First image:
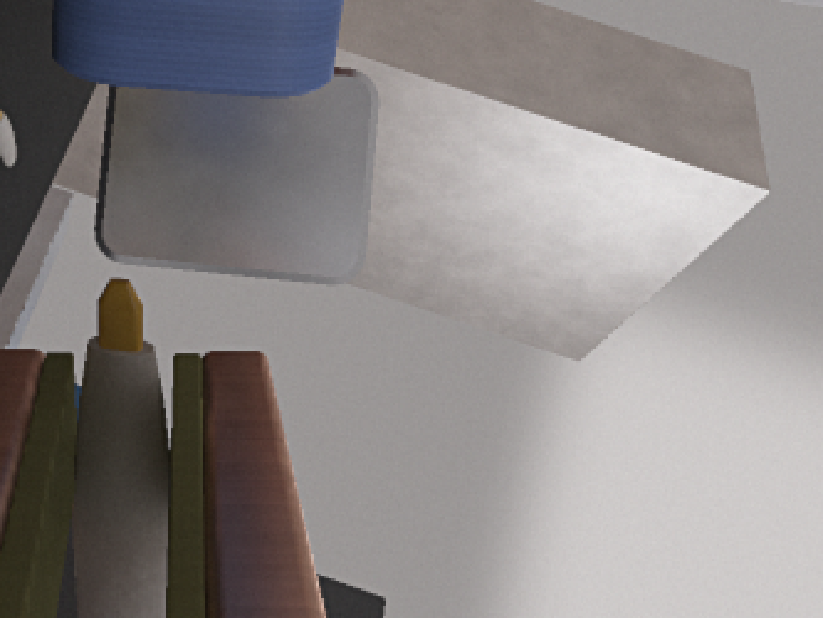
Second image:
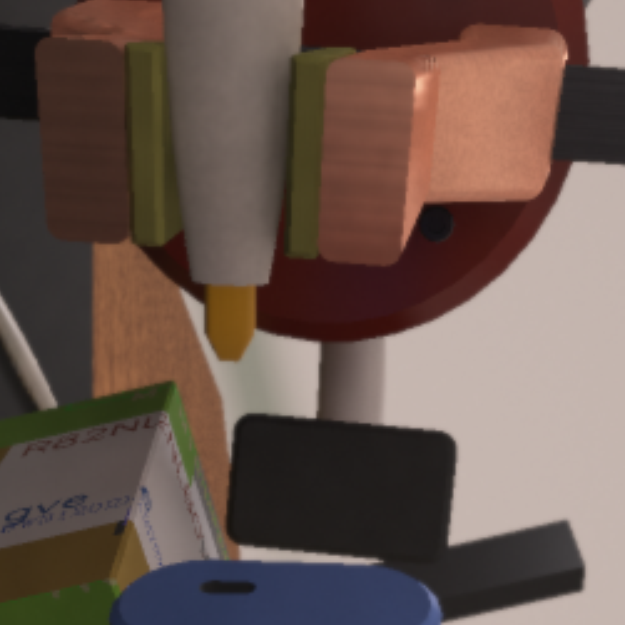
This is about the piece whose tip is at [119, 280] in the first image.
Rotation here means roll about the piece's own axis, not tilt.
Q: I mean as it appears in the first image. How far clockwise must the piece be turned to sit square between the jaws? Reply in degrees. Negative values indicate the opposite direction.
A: -11.6
